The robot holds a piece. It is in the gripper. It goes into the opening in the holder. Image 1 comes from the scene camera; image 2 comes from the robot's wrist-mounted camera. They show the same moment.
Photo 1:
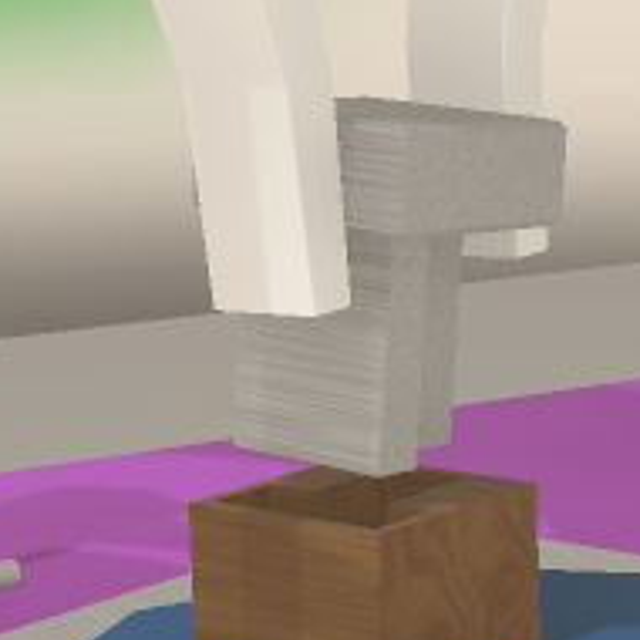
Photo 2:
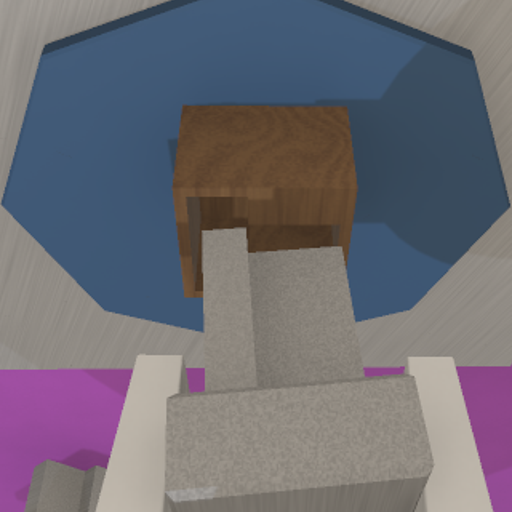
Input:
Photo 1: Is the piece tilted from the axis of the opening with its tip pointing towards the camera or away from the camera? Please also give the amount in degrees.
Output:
towards, 1 deg
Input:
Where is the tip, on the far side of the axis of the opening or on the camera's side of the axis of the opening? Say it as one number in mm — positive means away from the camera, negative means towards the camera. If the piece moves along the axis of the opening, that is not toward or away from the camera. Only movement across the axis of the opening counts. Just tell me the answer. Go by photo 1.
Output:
2.0
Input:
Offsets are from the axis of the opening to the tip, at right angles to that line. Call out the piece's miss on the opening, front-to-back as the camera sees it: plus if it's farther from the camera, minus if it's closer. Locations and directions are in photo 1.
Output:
+2.0 mm
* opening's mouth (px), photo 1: [364, 492]
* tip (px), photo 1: [364, 448]
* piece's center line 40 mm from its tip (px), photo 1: [383, 138]
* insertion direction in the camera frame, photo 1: [0.02, 0.99, 0.14]
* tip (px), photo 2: [274, 266]
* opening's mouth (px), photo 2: [264, 247]
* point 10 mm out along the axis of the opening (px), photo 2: [264, 291]
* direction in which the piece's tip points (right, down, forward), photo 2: [-0.10, -0.73, 0.67]
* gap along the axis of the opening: 5.2 mm
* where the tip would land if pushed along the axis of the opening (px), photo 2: [273, 243]
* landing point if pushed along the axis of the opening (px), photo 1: [366, 488]
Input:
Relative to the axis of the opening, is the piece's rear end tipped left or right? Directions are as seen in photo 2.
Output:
right
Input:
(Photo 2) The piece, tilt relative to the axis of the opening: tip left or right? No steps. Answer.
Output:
left
